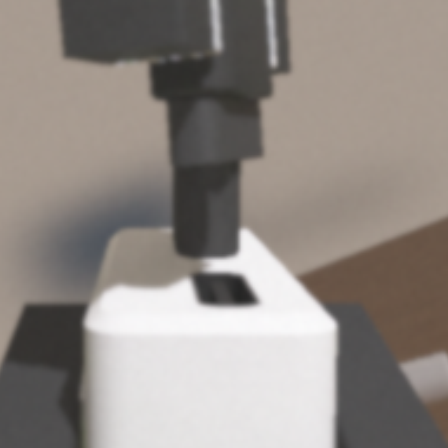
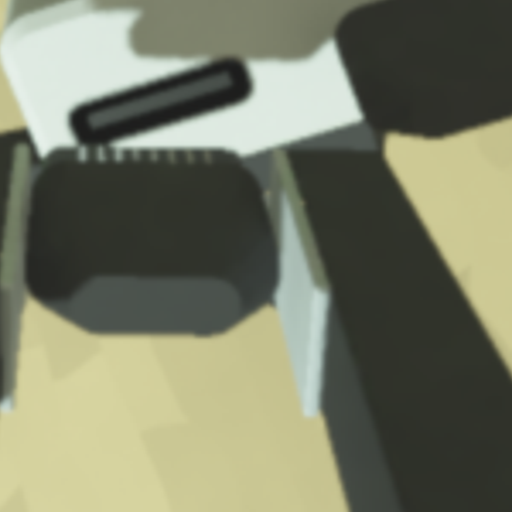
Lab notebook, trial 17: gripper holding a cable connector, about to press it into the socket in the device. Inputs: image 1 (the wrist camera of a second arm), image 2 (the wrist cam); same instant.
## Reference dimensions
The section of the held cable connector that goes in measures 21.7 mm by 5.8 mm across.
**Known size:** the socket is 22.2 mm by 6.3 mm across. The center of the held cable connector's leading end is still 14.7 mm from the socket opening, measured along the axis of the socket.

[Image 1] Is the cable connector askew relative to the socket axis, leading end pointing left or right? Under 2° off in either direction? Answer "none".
right

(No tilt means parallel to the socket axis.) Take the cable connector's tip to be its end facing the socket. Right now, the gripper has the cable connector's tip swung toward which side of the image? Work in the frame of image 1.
Right

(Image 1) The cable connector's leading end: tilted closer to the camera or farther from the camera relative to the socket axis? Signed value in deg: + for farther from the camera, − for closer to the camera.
-2

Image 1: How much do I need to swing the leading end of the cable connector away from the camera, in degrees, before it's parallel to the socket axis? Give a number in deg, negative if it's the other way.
+2

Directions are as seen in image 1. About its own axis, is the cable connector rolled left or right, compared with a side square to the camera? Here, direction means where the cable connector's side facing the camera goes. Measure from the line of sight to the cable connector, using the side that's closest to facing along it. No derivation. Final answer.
left

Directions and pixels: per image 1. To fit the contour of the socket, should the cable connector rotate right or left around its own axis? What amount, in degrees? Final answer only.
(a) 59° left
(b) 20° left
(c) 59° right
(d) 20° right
d

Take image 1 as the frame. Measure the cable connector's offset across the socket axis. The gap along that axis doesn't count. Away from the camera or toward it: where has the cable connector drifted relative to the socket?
Toward it

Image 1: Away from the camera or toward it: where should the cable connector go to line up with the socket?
Away from it
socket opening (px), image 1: (222, 288)
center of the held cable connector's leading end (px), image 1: (220, 161)
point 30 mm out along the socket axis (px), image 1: (224, 24)
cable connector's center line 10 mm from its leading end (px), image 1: (214, 71)
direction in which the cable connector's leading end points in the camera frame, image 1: [0.07, 1.00, 0.06]
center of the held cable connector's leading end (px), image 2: (143, 169)
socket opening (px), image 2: (159, 103)
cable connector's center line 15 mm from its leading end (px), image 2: (149, 239)
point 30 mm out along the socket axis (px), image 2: (172, 249)
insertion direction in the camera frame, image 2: [0.02, -0.39, 0.92]
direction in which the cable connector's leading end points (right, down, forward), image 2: [0.01, -0.32, 0.95]
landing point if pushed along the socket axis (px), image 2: (139, 105)
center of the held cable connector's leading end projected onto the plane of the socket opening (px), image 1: (219, 291)

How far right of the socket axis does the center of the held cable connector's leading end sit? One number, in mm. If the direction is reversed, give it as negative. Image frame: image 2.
-2.3
